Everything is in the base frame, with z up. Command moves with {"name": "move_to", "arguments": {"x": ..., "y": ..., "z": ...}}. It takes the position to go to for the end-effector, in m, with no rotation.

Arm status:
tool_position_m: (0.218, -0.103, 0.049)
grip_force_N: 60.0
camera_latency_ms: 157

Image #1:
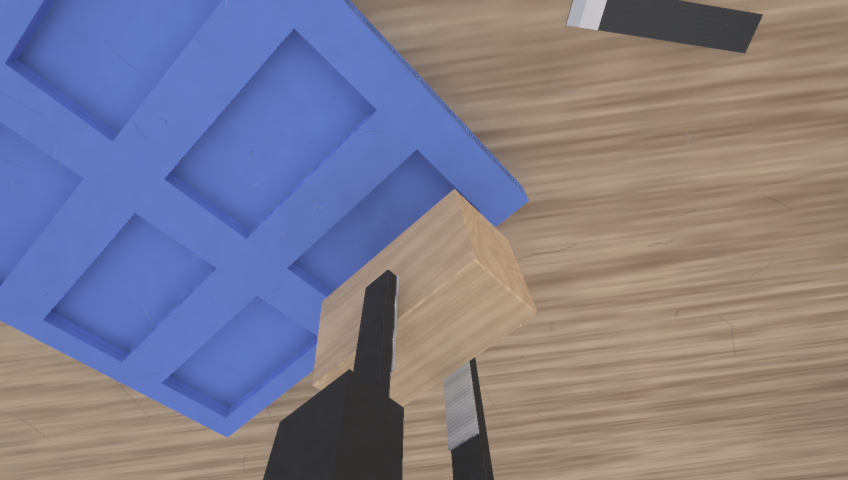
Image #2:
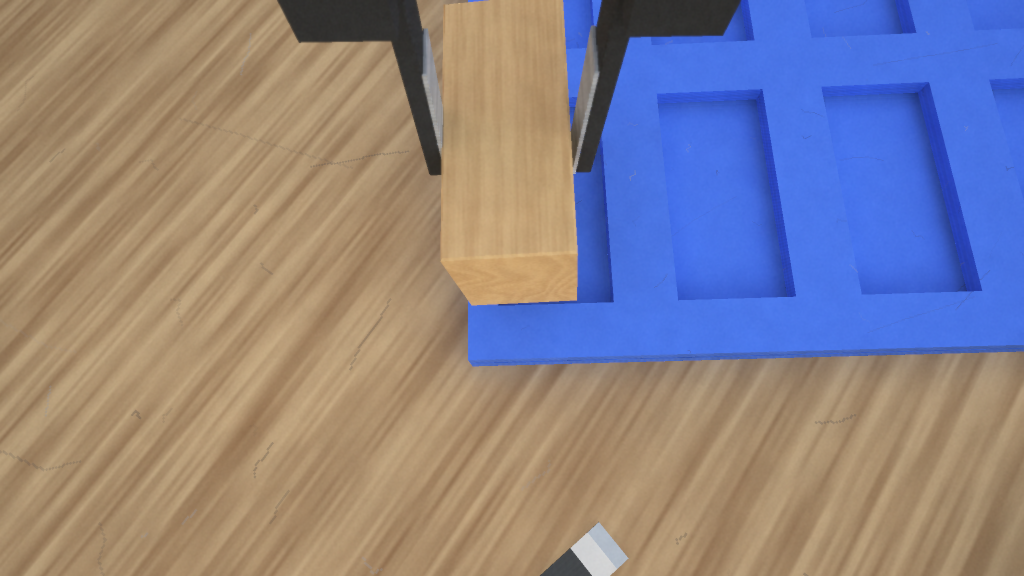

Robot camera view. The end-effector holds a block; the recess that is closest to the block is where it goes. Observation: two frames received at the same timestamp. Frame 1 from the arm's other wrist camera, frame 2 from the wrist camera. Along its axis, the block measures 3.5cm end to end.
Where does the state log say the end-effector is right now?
(0.218, -0.103, 0.049)
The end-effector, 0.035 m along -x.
{"name": "move_to", "arguments": {"x": 0.183, "y": -0.103, "z": 0.049}}
